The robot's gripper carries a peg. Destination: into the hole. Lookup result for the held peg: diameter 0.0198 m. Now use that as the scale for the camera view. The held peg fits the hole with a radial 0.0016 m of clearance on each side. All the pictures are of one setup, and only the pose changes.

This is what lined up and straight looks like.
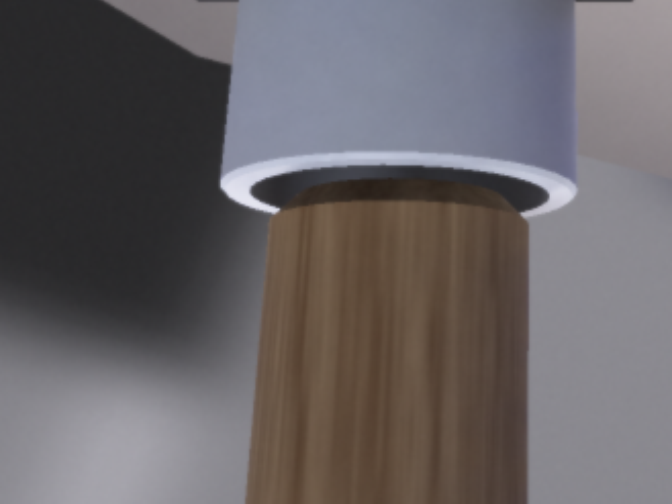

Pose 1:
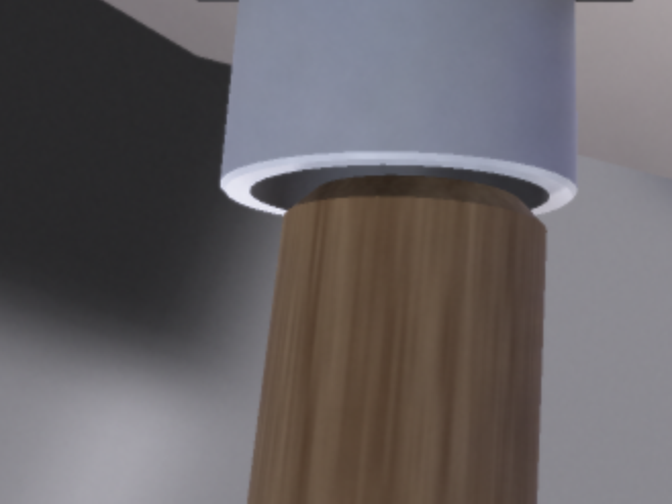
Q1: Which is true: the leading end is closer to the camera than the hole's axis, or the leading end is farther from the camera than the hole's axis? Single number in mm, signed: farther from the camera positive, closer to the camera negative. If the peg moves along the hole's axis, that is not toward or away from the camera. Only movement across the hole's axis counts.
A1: -1.7

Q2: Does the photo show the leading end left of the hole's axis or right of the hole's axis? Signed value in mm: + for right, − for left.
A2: +1.3
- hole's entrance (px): (402, 197)
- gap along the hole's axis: 0.5 mm

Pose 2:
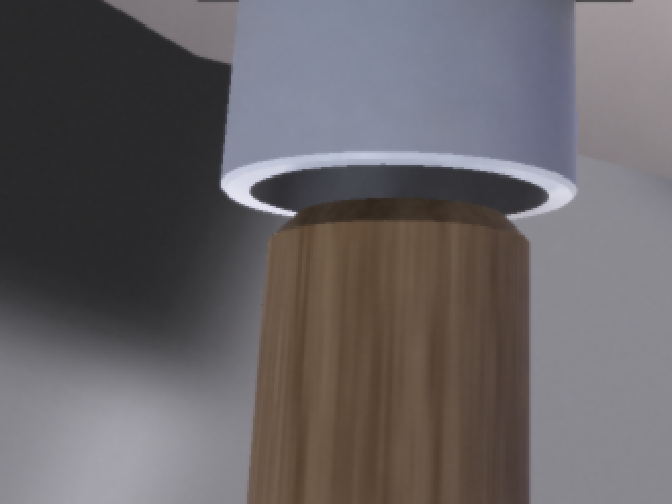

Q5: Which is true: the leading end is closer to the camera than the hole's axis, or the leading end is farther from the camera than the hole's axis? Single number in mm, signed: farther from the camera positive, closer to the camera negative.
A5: 0.0

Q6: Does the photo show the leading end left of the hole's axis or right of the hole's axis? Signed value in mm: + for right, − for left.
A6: 0.0
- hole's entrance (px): (402, 197)
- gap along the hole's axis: 1.6 mm
